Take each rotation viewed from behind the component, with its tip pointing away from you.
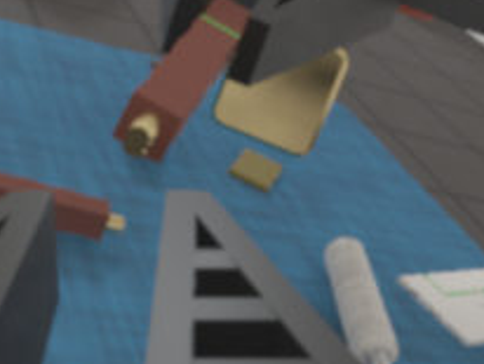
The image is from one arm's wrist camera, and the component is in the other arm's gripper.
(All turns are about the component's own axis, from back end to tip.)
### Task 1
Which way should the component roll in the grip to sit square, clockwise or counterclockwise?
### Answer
Clockwise
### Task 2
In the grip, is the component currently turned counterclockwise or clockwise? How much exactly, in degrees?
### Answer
8° counterclockwise
